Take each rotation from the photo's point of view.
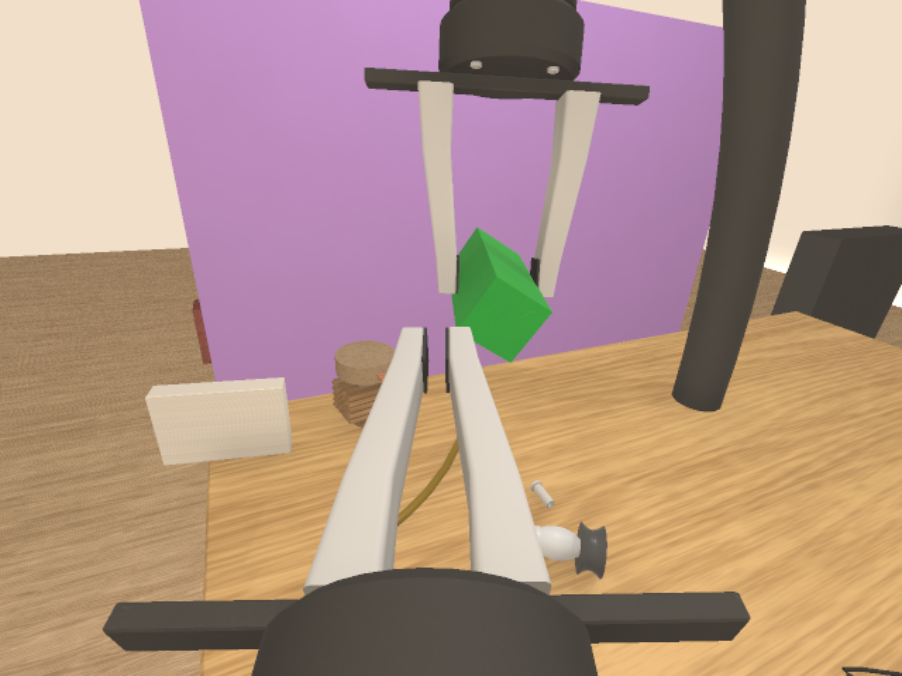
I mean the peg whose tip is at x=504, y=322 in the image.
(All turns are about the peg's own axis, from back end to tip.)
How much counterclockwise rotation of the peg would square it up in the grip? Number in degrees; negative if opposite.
+31
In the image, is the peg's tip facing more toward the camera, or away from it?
Toward
